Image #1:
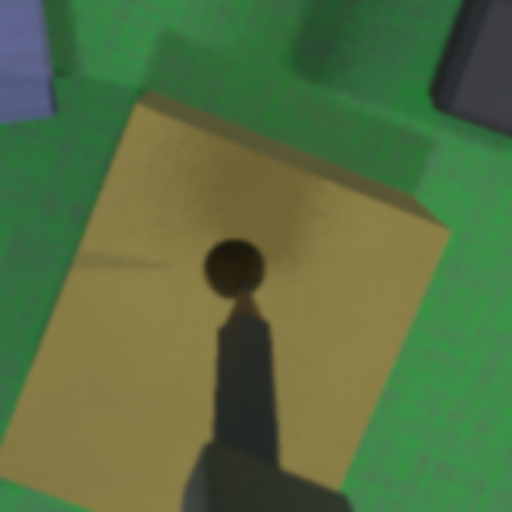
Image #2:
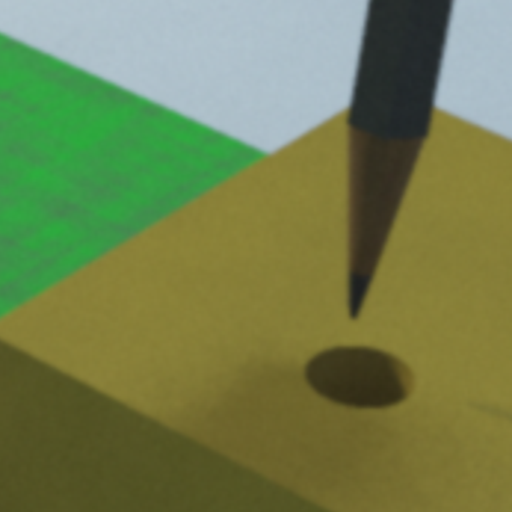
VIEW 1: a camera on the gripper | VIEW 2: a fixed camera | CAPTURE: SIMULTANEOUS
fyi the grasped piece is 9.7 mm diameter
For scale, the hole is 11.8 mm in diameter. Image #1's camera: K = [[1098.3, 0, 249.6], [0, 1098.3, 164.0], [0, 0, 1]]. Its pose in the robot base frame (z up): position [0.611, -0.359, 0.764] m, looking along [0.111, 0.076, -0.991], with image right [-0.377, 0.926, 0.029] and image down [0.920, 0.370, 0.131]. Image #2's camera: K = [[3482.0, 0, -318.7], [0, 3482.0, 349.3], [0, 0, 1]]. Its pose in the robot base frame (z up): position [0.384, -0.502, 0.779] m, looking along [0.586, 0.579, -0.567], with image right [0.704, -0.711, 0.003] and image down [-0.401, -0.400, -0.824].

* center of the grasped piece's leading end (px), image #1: x=245, y=285
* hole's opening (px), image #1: x=234, y=269
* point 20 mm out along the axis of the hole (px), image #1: x=235, y=296
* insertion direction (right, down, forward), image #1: [-0.03, -0.13, 0.99]
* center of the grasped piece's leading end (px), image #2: x=353, y=317
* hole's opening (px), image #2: x=360, y=376
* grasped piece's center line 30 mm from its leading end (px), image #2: x=400, y=57
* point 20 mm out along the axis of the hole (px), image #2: x=381, y=218
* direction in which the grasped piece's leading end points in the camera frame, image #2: [-0.07, 0.88, 0.46]
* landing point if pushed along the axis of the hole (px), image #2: x=346, y=364
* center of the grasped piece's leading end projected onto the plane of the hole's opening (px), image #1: x=244, y=277
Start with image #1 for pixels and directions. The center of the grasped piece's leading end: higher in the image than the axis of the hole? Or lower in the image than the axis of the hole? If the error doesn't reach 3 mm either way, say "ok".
ok
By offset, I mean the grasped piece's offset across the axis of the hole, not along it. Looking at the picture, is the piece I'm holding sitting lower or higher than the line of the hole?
lower
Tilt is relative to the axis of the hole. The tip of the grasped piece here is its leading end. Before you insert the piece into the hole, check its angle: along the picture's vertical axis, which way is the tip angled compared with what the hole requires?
Up
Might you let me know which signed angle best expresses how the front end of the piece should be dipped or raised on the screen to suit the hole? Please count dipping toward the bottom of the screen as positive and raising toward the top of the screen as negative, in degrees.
+7.8°
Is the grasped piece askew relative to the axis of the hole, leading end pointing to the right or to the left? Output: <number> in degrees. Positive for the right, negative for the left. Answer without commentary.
1.1
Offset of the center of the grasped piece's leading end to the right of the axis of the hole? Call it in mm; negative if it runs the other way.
1.8
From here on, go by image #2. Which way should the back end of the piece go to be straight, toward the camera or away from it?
Toward the camera, by 7.5°.
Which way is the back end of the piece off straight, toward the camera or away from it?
Away from the camera, by 7.5°.
